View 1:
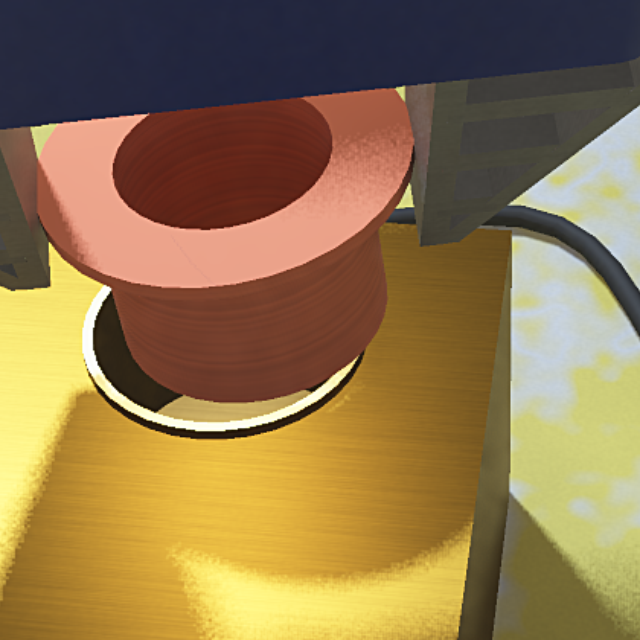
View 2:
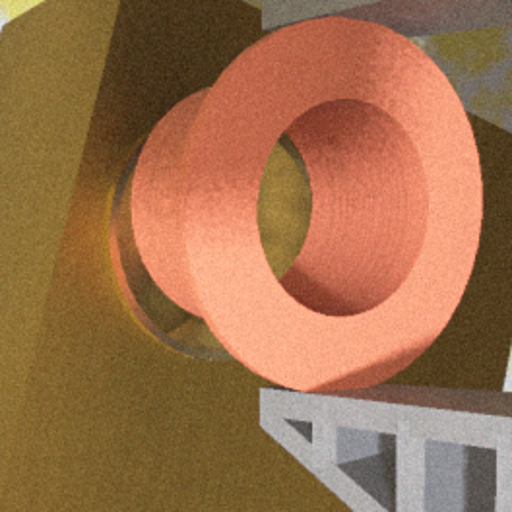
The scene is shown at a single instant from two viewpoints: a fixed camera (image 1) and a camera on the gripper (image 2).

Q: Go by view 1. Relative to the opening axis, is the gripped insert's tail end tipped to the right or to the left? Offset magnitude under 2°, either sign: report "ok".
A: Left
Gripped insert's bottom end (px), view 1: (255, 305)
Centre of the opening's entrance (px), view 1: (224, 325)
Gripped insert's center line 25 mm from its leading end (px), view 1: (222, 154)
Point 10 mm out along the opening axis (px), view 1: (217, 268)
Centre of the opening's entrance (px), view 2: (223, 234)
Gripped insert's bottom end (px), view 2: (237, 204)
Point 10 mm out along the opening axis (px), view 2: (262, 232)
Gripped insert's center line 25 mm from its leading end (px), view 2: (347, 209)
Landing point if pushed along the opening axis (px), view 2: (225, 205)
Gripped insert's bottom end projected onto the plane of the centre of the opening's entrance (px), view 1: (257, 323)
